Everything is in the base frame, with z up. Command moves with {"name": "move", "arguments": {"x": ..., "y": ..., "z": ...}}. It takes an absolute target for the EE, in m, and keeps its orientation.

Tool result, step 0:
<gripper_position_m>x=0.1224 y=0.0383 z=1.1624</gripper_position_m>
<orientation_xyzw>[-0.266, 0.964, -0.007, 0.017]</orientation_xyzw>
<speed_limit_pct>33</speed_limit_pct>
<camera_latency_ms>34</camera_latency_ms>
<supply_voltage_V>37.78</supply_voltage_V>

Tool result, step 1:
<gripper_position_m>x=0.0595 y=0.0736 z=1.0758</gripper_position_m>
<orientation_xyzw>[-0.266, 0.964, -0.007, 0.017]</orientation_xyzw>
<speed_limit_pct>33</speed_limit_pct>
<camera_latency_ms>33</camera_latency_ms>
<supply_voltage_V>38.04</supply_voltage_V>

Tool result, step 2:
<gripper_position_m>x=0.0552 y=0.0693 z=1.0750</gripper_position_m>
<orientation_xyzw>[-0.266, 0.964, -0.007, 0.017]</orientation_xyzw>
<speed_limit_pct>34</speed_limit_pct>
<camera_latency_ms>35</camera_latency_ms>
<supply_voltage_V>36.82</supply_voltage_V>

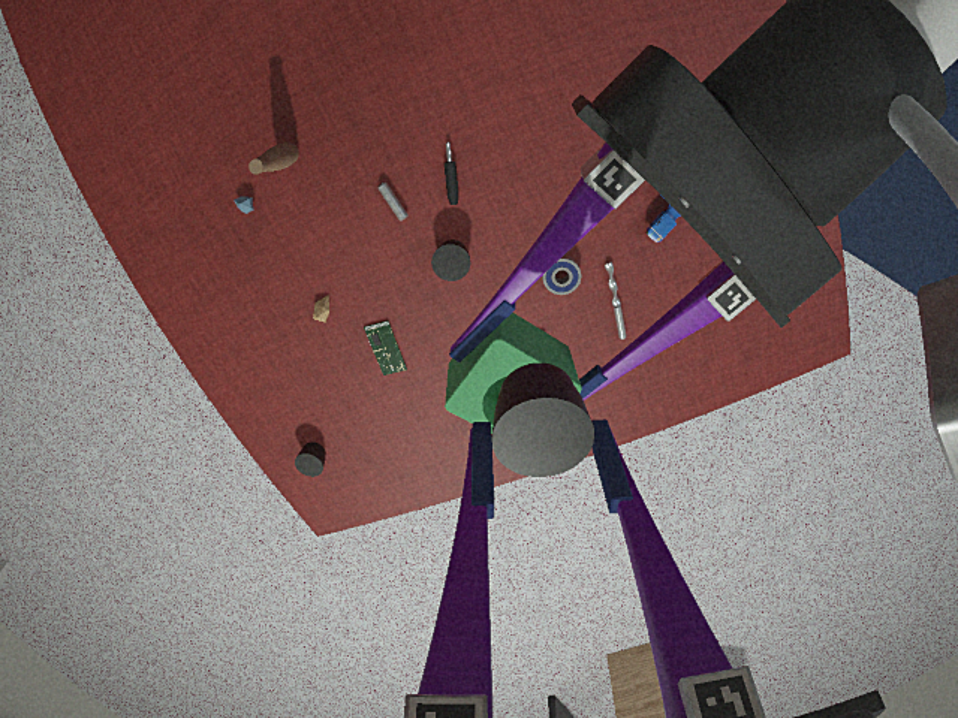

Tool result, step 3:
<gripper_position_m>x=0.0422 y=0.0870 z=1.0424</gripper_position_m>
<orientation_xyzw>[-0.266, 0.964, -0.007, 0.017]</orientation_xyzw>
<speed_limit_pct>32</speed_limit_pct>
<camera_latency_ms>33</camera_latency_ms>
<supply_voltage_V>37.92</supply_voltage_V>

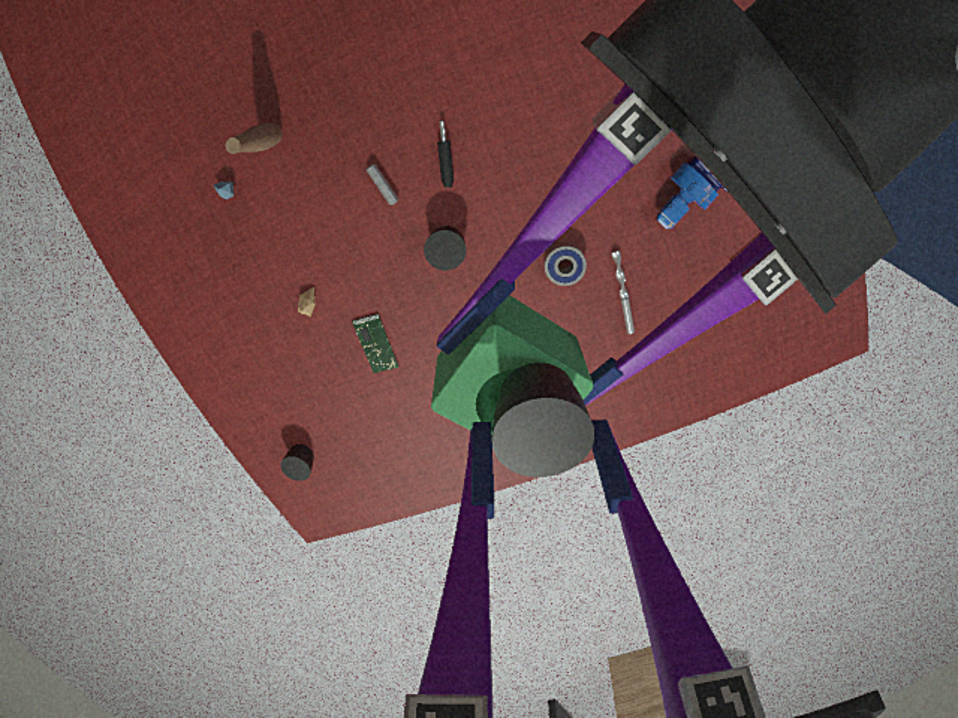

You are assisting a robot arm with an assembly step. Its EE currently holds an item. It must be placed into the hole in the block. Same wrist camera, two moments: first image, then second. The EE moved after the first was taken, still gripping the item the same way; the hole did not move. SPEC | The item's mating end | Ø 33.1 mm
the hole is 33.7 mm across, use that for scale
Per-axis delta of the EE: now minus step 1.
x=-0.0173 y=0.0134 z=-0.0334
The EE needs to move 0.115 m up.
{"name": "move", "arguments": {"x": 0.0422, "y": 0.0870, "z": 1.1574}}
